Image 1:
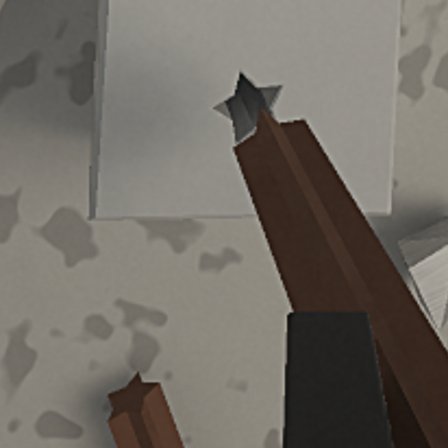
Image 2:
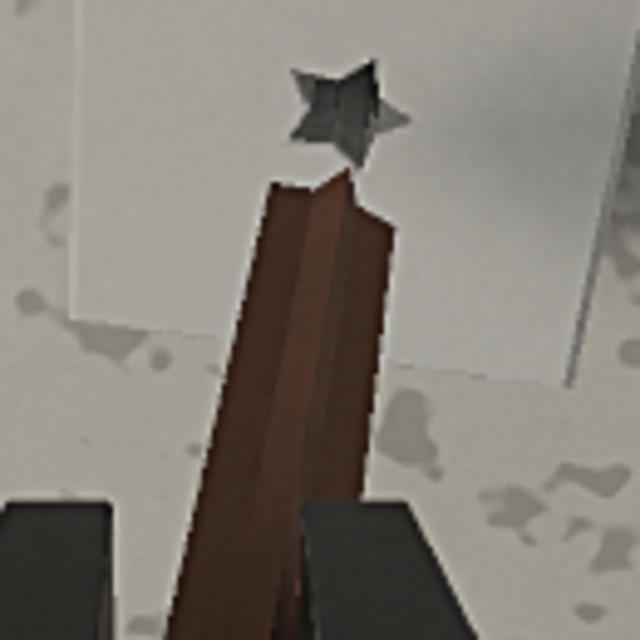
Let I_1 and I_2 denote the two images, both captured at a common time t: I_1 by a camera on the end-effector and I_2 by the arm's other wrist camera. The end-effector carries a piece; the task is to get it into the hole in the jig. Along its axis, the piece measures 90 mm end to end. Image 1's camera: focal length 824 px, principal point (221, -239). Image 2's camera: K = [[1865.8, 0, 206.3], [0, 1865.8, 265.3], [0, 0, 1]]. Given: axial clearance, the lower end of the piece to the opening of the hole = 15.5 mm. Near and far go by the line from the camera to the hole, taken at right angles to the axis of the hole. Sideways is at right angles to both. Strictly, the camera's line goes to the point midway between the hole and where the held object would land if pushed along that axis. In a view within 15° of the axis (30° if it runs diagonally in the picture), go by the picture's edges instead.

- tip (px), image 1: (272, 145)
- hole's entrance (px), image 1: (249, 108)
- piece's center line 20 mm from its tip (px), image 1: (309, 221)
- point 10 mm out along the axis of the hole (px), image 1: (262, 136)
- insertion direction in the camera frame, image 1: [-0.15, 0.03, 0.99]
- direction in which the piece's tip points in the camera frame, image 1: [-0.15, 0.03, 0.99]
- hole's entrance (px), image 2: (346, 115)
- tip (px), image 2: (325, 221)
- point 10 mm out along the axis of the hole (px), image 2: (336, 174)
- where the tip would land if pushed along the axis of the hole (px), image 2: (342, 125)
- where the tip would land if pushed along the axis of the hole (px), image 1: (251, 101)
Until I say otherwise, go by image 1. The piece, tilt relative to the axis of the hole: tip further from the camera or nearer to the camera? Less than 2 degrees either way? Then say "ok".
ok
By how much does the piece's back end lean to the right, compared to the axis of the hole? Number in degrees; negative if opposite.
0
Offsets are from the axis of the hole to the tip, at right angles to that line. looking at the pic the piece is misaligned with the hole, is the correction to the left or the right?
to the left
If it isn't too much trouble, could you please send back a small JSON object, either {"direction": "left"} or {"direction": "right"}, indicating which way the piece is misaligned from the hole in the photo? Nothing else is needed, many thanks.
{"direction": "right"}
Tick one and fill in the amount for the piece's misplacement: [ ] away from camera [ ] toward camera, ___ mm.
Toward camera, 0.8 mm
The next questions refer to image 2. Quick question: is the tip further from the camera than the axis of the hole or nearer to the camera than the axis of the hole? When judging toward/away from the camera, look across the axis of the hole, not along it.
further
